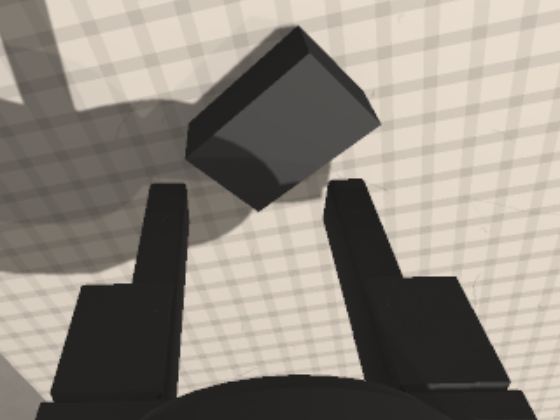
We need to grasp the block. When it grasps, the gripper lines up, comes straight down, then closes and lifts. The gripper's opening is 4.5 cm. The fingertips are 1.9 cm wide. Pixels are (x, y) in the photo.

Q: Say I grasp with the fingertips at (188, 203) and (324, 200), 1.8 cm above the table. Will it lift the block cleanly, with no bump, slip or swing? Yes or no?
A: No
